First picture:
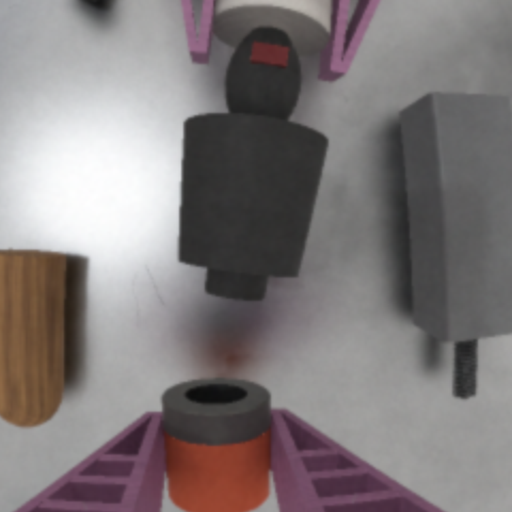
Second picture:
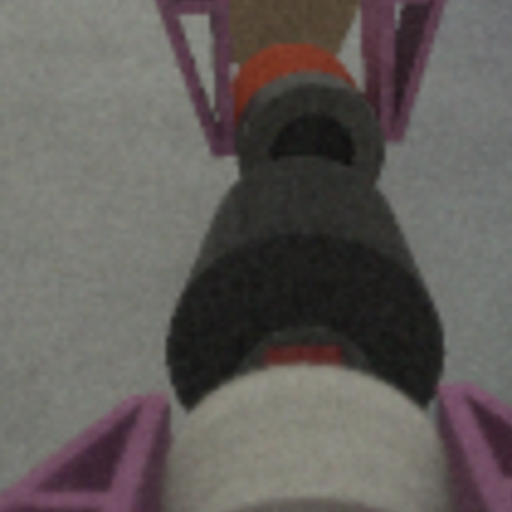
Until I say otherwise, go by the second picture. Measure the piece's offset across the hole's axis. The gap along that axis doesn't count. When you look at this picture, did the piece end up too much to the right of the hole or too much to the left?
left
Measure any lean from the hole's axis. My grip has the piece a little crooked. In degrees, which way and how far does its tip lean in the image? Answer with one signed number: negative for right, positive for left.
-7.7°
